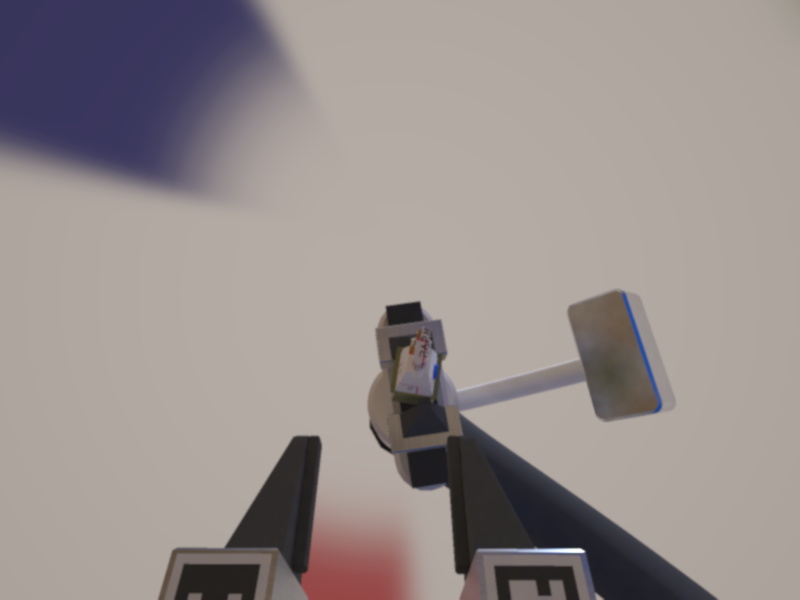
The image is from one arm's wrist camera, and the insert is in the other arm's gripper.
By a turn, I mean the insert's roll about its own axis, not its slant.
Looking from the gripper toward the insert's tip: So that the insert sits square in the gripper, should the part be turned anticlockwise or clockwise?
clockwise
